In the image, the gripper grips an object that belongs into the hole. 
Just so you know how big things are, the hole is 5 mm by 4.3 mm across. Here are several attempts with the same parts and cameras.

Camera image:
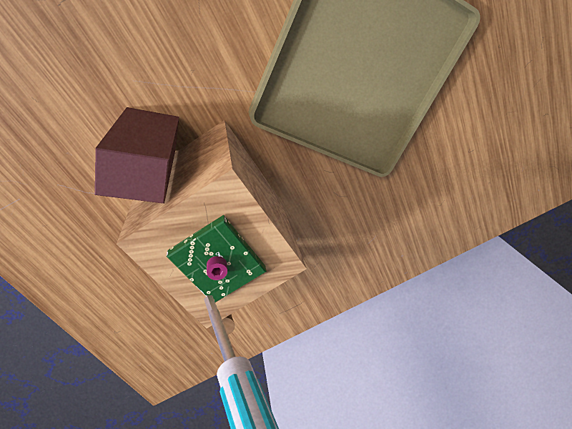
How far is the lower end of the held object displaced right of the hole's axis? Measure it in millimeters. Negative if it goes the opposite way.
-4.2
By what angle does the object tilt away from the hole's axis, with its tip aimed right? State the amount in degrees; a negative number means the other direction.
-12
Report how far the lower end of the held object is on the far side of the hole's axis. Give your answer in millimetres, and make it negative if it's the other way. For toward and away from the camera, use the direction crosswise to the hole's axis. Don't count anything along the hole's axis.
-1.0
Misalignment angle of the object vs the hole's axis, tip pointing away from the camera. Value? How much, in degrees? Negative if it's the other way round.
1

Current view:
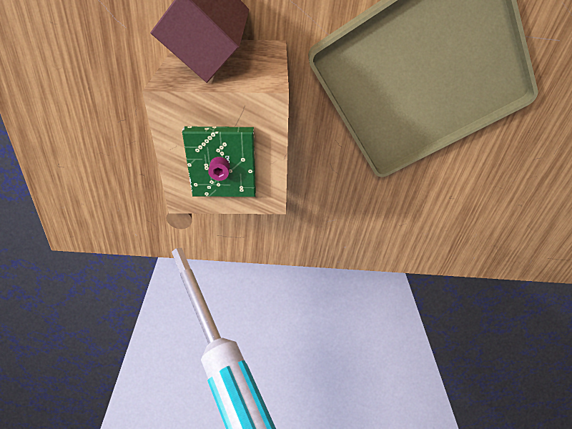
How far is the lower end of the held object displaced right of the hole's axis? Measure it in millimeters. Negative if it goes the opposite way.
-8.7
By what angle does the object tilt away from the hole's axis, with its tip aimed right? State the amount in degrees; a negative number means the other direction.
-31
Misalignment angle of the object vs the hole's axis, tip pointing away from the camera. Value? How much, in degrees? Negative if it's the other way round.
-8

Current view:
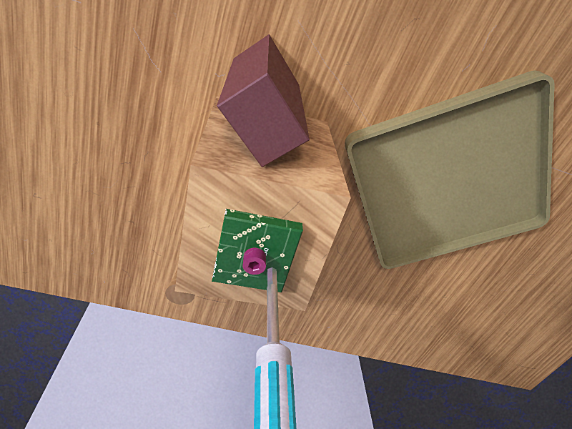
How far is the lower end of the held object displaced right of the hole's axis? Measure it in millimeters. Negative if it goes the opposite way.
7.7
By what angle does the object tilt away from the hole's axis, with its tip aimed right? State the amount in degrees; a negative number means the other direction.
-1
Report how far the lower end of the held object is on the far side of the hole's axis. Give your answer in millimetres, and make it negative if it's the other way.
2.2
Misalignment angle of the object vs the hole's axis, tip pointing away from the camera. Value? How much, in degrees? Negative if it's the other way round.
-2

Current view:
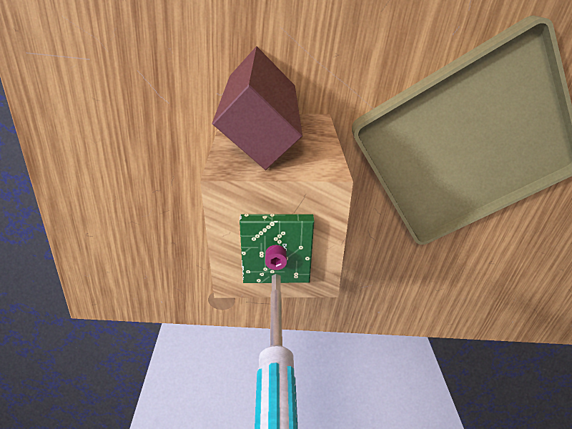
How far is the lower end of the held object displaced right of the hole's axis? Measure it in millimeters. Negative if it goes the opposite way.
0.0
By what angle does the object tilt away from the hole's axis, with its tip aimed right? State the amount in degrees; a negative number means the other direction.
0
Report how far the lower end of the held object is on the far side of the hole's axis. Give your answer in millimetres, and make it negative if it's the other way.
0.0
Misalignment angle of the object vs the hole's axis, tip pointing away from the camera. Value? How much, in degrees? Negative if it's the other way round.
0

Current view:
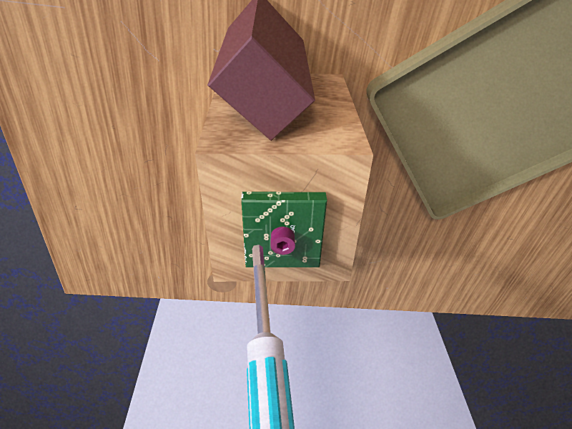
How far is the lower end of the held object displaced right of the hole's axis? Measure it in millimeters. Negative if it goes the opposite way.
-10.5
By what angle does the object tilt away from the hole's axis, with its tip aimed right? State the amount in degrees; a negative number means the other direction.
-6
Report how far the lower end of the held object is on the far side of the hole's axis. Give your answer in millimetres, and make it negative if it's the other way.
0.4
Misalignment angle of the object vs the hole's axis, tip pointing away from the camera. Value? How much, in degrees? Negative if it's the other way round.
-9

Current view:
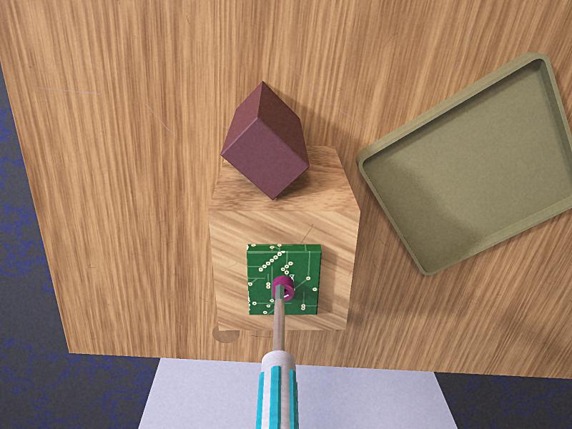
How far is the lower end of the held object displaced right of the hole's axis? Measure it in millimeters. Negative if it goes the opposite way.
-1.5
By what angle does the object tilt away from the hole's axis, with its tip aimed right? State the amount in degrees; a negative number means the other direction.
1
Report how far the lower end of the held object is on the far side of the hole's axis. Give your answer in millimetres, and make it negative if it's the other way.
-3.6
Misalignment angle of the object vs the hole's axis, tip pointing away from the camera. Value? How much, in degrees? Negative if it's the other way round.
0

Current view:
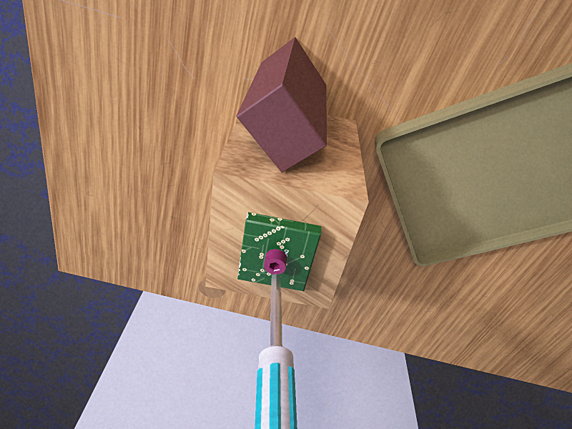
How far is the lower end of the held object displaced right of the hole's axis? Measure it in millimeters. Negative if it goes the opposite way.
1.2
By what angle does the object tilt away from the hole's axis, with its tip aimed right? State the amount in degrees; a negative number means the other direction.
-6
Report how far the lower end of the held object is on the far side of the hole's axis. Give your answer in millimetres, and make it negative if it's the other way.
0.4
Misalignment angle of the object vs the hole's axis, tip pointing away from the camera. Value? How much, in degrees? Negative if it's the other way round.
3

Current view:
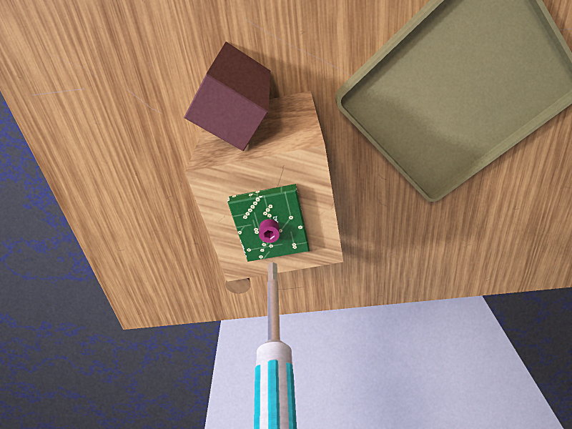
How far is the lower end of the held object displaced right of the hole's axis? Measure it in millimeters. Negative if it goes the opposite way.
1.8
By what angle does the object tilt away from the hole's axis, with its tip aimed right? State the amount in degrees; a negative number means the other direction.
-1
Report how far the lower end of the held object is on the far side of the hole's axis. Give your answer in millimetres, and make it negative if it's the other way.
-2.8
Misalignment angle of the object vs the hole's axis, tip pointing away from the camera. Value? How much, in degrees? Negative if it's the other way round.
-6
